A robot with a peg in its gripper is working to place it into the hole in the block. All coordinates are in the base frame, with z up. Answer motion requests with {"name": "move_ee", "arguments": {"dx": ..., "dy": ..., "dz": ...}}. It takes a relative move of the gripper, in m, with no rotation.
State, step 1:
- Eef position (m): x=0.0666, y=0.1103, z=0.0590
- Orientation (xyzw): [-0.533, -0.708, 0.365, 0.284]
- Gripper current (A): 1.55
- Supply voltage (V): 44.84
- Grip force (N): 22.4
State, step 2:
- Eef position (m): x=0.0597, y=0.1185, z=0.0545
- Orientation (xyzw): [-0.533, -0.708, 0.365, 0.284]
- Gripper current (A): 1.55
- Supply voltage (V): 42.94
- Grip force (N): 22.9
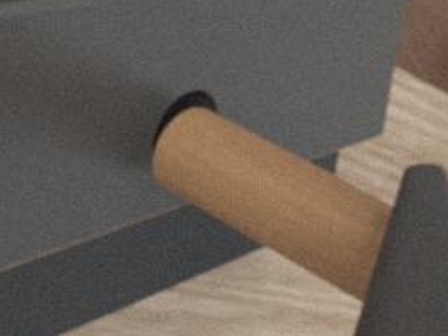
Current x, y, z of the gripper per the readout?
x=0.0597, y=0.1185, z=0.0545
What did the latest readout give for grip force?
22.9 N
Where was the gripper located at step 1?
x=0.0666, y=0.1103, z=0.0590
